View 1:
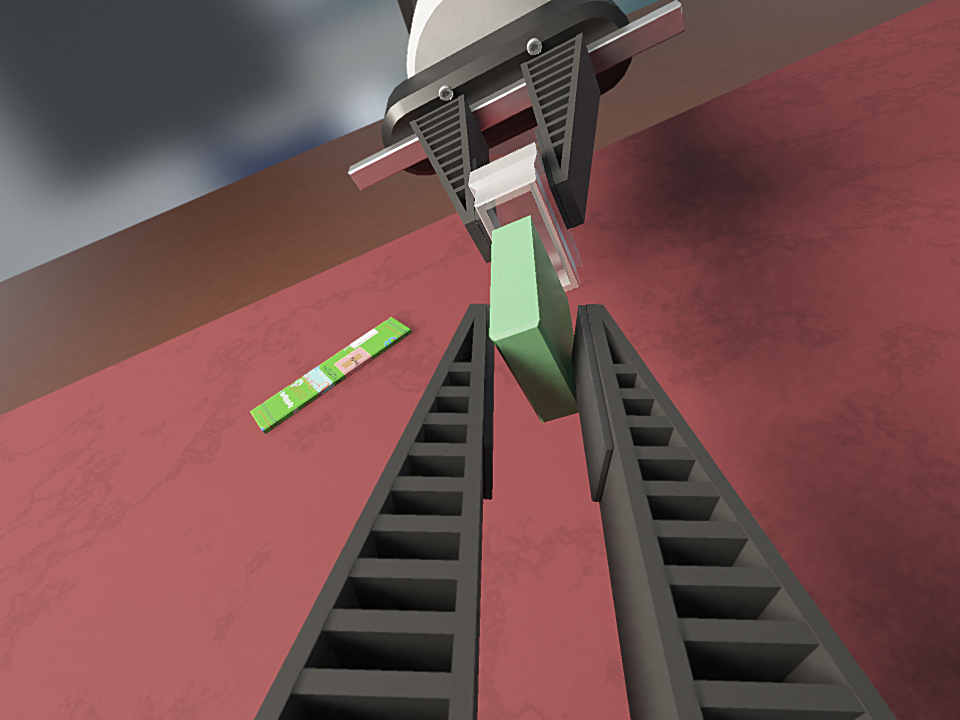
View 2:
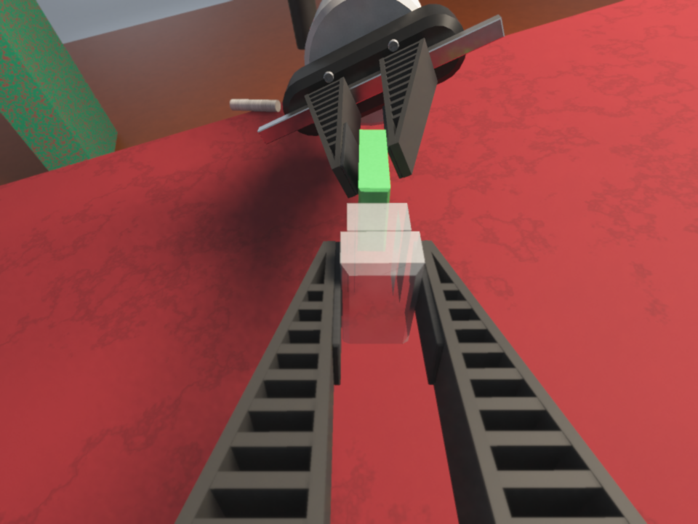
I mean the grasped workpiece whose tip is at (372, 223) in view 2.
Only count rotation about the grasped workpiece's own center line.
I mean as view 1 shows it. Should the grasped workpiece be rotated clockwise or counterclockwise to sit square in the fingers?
clockwise

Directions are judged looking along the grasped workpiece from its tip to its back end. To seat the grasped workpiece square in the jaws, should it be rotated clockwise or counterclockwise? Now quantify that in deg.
25 degrees counterclockwise

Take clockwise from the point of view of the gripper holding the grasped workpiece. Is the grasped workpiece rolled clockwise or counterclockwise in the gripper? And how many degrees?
25 degrees counterclockwise

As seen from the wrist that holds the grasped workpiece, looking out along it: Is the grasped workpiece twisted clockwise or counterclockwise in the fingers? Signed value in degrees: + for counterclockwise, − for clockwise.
25

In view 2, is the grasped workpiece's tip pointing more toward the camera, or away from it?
toward
